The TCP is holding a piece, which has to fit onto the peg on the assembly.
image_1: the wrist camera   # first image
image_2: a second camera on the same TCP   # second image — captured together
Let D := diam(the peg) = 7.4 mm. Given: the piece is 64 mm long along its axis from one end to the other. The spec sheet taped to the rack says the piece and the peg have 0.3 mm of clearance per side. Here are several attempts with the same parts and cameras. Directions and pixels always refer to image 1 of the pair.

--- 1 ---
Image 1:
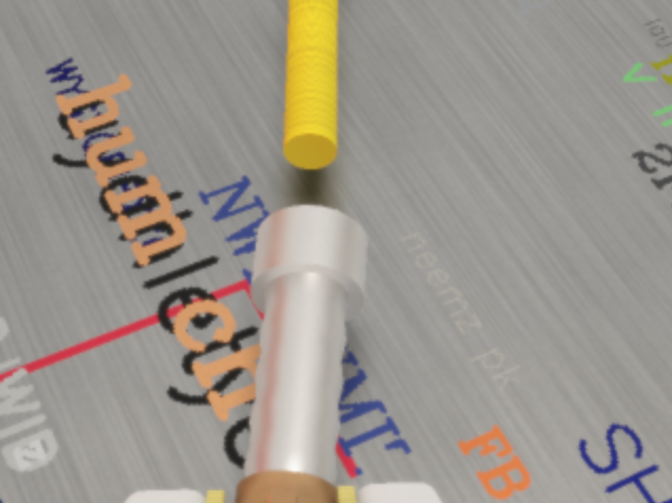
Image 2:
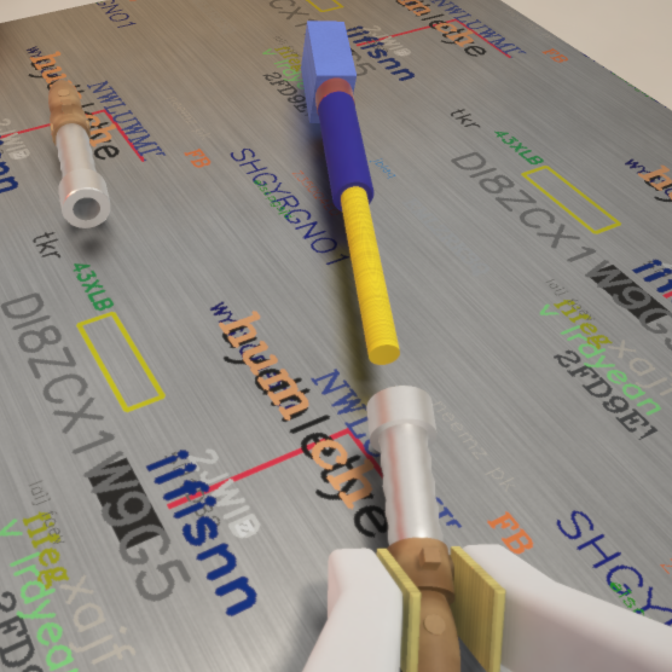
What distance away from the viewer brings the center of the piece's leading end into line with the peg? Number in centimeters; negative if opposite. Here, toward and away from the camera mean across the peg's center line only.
0.17
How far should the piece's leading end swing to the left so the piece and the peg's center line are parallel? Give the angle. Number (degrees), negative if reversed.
3
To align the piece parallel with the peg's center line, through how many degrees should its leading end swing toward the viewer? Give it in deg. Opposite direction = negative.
0
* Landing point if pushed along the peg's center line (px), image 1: (314, 143)

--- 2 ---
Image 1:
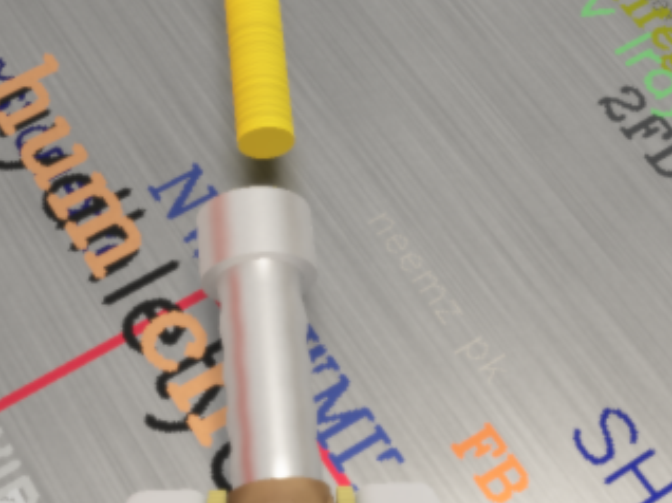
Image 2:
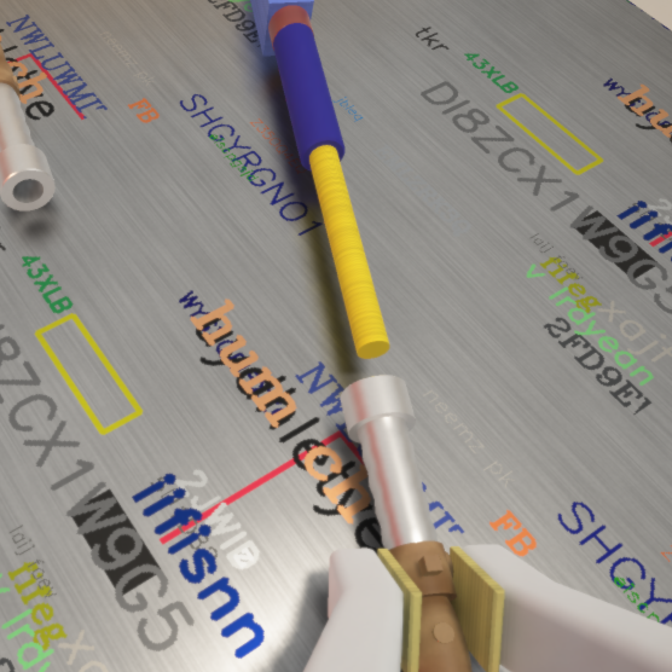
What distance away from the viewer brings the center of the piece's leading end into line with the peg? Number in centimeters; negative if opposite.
-0.03
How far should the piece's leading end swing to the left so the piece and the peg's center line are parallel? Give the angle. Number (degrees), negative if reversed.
0
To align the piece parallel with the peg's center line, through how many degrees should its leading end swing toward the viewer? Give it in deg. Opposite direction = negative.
0
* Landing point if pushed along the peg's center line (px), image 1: (247, 145)

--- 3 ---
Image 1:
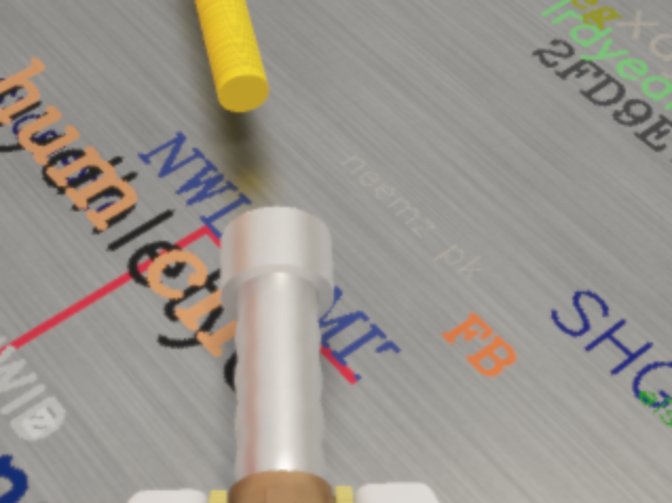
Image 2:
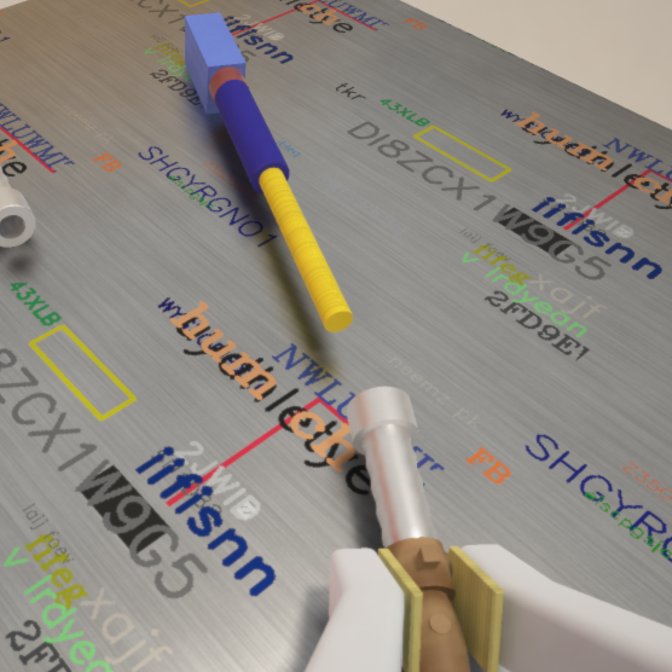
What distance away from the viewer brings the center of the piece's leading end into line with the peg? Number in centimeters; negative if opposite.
0.14
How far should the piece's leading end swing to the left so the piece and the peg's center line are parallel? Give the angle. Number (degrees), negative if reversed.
10
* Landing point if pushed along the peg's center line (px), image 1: (237, 88)

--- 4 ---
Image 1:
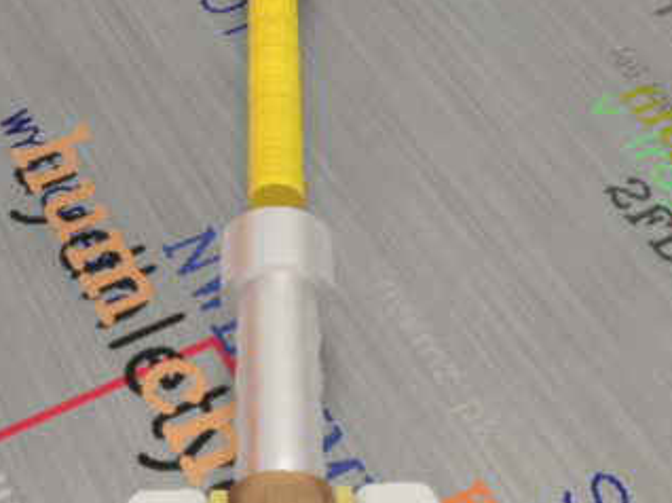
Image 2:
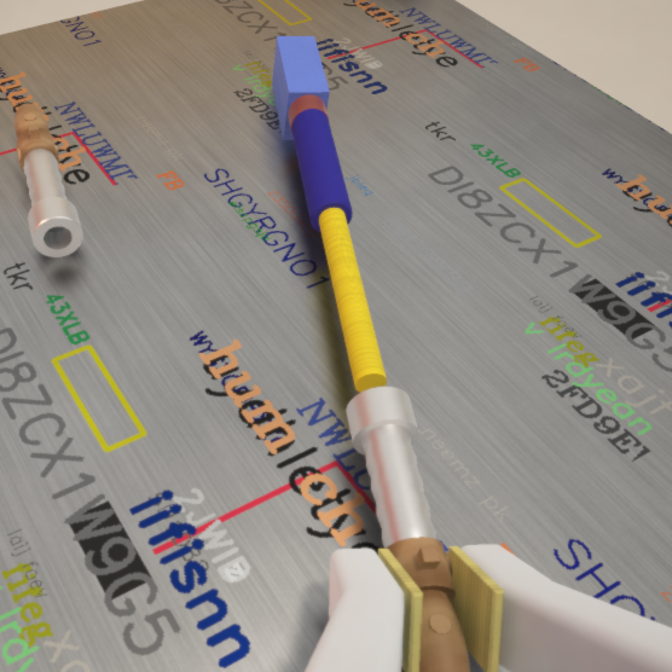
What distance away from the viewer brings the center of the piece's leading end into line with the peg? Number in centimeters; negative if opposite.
0.13
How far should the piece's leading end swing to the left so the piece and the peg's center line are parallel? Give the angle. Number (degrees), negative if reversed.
0
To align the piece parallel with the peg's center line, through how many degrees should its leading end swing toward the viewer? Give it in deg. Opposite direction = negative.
0
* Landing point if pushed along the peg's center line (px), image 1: (275, 195)

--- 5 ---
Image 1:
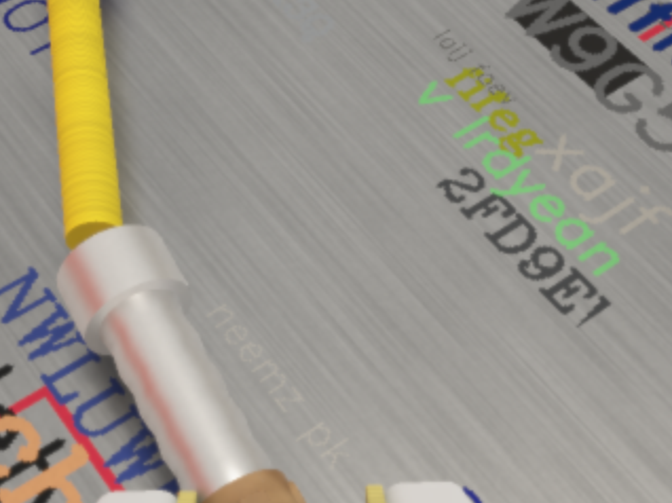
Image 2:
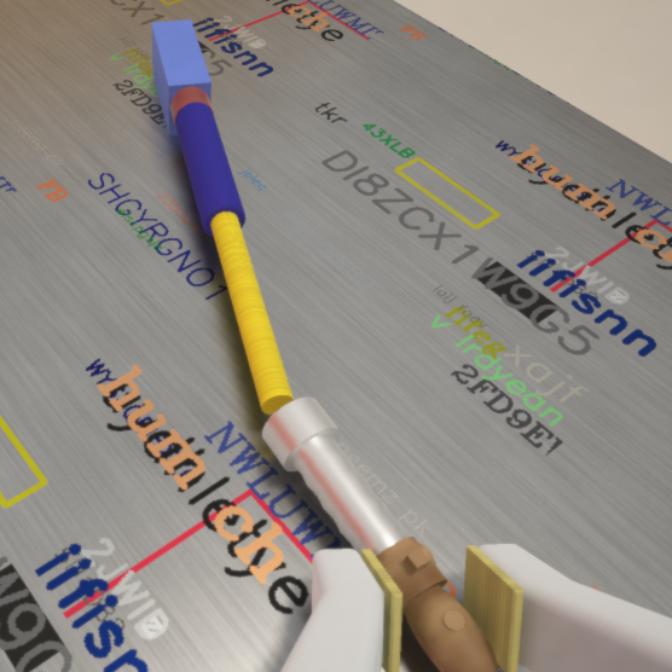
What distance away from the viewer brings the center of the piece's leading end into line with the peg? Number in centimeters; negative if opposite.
0.02
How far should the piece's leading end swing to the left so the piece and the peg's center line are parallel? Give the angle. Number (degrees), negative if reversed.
-19
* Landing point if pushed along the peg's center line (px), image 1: (106, 236)
